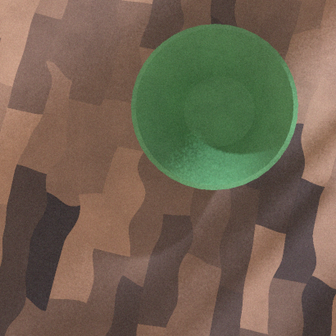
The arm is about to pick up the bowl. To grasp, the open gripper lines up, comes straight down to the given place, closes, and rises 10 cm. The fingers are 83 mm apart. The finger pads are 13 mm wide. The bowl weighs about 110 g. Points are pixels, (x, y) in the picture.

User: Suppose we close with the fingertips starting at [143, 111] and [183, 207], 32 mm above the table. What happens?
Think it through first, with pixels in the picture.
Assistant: Way in: a finger hits the bowl at [137, 91].
Answer: A finger hits the bowl on the way in.
